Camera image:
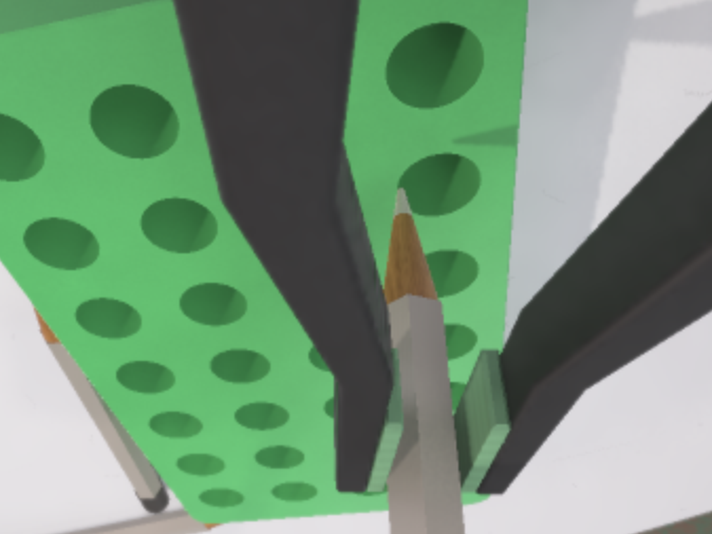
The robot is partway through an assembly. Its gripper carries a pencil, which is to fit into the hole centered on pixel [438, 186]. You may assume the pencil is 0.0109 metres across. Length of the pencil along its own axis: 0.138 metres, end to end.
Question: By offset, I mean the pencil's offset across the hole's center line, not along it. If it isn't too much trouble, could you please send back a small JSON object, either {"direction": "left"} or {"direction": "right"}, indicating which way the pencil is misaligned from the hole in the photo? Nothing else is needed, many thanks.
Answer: {"direction": "left"}

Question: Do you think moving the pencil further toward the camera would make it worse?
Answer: Yes
